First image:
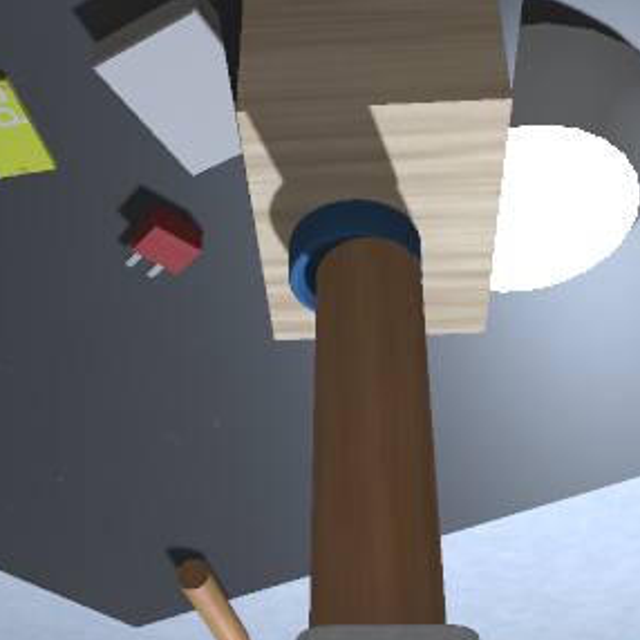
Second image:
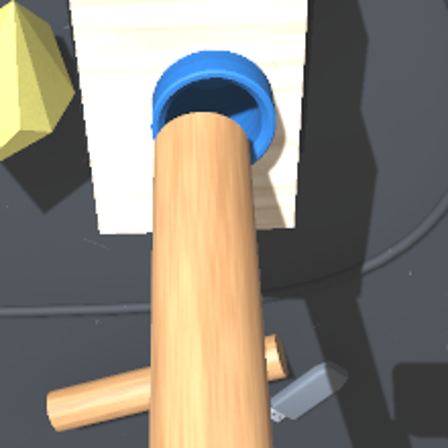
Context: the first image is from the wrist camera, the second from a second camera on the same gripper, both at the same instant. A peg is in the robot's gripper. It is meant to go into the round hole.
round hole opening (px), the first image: (355, 280)
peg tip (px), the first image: (369, 279)
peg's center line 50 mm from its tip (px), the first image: (375, 524)
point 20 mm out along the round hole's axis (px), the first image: (357, 375)
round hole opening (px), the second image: (213, 127)
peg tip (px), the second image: (201, 149)
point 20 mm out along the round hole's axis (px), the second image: (216, 193)
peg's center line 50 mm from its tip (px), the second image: (208, 373)
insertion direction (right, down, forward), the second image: [0.01, -0.71, 0.70]
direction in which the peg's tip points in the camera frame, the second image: [0.00, -0.79, 0.61]
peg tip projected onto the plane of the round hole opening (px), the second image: (201, 142)
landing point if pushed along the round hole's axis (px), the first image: (368, 267)
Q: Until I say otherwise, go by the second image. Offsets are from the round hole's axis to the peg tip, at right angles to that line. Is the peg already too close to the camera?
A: No
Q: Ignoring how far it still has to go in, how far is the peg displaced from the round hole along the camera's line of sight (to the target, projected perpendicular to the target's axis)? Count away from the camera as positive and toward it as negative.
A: +3 mm
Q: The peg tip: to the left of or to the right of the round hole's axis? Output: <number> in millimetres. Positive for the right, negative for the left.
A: -2
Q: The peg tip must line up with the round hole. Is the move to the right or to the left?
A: right
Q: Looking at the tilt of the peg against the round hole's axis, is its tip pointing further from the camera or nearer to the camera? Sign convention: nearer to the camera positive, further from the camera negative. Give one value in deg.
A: +7
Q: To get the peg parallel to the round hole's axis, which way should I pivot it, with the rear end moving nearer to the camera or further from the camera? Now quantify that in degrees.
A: nearer, 7°
